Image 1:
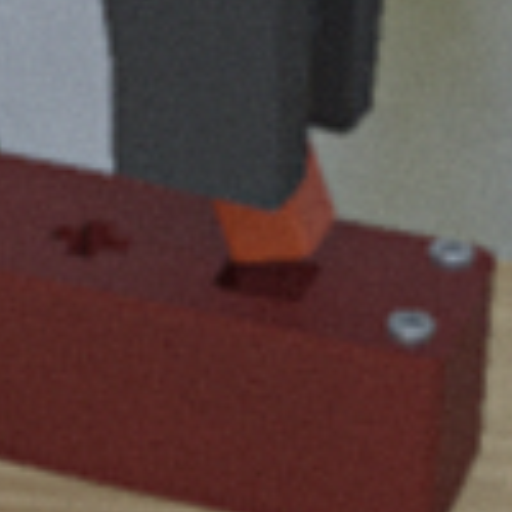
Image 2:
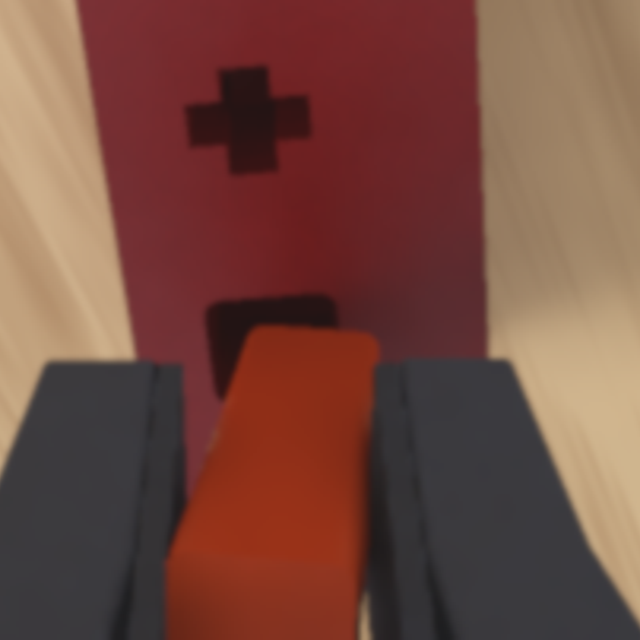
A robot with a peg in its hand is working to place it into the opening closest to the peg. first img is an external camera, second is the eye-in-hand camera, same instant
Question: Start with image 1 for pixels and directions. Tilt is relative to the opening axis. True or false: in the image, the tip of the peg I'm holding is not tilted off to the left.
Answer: True
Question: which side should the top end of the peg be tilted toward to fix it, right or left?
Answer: right
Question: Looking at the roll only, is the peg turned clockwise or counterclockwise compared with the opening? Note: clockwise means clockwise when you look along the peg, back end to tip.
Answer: clockwise
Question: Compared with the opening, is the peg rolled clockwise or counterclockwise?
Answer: clockwise
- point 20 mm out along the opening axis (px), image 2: [276, 534]
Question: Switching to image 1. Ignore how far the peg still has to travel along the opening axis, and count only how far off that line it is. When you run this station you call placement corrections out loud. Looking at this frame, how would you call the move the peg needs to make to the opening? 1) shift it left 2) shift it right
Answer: 1
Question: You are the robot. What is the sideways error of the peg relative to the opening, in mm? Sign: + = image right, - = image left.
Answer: +2.0 mm
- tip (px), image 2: [312, 393]
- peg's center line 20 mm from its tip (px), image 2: [287, 513]
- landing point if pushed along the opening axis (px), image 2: [310, 357]
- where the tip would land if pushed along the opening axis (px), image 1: [283, 266]
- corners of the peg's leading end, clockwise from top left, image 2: [248, 324], [379, 333], [376, 463], [245, 452]
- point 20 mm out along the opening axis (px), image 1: [275, 135]
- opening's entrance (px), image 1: [267, 275]
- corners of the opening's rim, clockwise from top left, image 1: [236, 246], [325, 264], [299, 305], [209, 286]
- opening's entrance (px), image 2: [274, 349]
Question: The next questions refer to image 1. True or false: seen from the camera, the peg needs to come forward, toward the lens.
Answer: True
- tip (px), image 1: [285, 235]
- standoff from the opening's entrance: 4.4 mm
